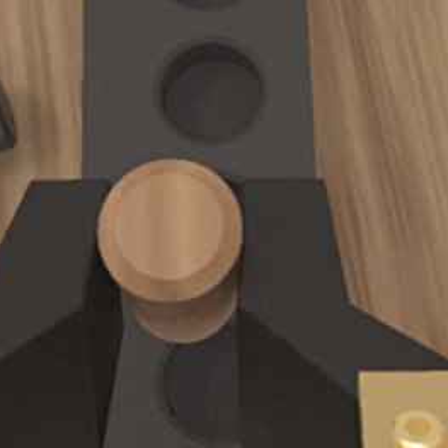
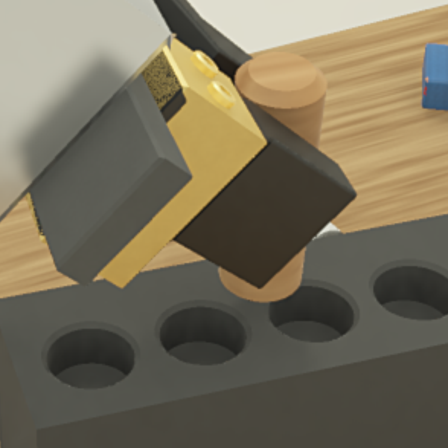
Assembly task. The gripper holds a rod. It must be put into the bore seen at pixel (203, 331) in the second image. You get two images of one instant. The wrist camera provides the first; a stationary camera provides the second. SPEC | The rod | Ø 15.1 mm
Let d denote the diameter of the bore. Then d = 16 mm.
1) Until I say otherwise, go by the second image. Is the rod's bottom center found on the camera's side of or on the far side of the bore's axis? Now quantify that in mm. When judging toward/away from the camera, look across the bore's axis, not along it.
8 mm to the far side

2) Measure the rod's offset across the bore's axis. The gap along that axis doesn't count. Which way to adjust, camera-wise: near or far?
Near.

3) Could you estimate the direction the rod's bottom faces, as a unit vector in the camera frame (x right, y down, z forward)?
[-0.01, 0.76, 0.65]

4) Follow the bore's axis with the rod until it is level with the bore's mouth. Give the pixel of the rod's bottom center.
(257, 305)

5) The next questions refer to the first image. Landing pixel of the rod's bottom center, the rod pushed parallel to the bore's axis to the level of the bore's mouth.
(187, 294)

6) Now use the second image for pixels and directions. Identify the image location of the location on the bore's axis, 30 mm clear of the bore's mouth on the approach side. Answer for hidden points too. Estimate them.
(210, 199)

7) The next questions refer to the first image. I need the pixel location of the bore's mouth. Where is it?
(218, 379)

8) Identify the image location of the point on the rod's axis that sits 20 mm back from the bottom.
(179, 266)

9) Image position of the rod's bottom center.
(184, 288)

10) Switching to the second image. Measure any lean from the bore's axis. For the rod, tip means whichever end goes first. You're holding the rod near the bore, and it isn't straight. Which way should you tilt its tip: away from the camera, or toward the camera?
toward

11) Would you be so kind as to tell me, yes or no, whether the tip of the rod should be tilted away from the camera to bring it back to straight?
No

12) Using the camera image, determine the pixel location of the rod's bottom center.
(259, 281)

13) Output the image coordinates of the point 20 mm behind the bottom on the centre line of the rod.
(268, 197)

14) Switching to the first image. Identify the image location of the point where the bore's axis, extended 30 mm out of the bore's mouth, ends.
(204, 362)

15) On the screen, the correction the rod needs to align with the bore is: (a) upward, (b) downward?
(b) downward

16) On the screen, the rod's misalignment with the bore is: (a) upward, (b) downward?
(a) upward
